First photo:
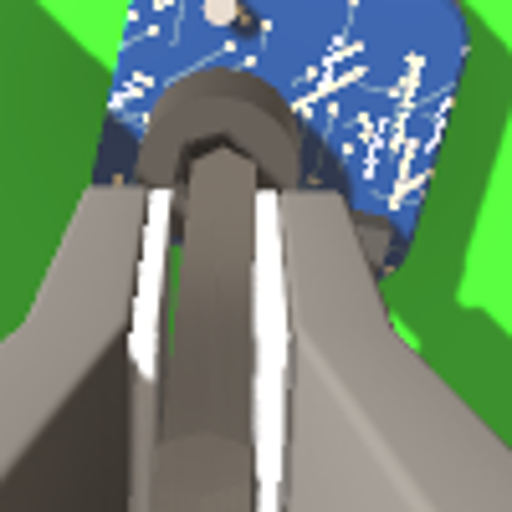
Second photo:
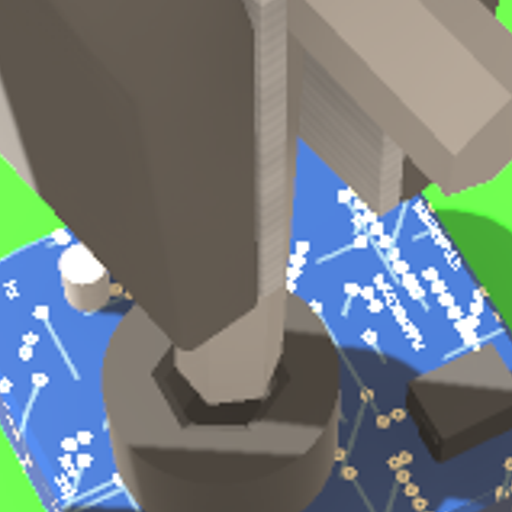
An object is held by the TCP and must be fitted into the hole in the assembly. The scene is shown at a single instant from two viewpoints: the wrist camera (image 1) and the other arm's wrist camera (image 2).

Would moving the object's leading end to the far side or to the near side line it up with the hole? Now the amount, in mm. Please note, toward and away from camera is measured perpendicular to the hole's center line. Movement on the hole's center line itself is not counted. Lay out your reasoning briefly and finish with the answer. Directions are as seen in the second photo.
The second photo: tip at (228, 362), hole at (220, 375)
The first photo: tip at (223, 178), hole at (217, 173)
Let g be the gap along the axis, d the offset away from the second photo's camera, and s the offset to the right in the second photo
s ≈ 0.7 mm
In the second photo it looks 1.0 mm out along the axis: 0.45 g + 0.89 d = 1.0
In the first photo it looks 0.5 mm out along the axis: 0.37 g - 0.81 d + 0.46 s = 0.5
Solving: g = 1.4 mm, d = 0.4 mm
So: near side, 0.4 mm
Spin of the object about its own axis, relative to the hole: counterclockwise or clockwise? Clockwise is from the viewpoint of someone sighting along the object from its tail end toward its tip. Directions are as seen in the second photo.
counterclockwise
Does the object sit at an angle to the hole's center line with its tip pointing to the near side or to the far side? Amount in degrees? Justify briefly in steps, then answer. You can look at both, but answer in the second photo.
If it were straight, the object would be seen about 27° from end-on
It's seen about 26° from end-on
Its tail end leans 27 - 26 = 1° to the near side, so its tip points to the far side
So: far side, 1°
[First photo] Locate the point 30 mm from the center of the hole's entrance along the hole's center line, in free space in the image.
(201, 287)
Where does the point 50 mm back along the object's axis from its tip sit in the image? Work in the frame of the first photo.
(208, 420)
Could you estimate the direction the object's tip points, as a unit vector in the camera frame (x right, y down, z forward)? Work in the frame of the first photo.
[0.03, -0.34, 0.94]
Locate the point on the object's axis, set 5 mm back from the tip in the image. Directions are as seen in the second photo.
(229, 334)
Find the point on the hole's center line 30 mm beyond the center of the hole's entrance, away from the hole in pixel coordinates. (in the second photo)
(206, 179)
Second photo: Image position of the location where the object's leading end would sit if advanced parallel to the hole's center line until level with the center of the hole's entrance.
(228, 370)
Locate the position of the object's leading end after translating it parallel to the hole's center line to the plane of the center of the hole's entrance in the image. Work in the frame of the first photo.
(224, 174)
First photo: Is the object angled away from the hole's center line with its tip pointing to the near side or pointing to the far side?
near side
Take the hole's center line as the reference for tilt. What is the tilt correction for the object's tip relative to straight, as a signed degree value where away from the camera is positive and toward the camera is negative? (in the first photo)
+2°
